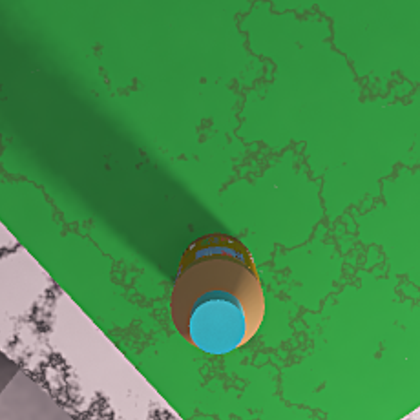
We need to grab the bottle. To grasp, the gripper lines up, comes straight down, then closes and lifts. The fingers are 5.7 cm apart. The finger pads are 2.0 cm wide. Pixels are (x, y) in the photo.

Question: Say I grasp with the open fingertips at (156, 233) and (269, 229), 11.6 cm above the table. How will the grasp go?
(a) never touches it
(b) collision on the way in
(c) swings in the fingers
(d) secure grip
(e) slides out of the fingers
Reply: a
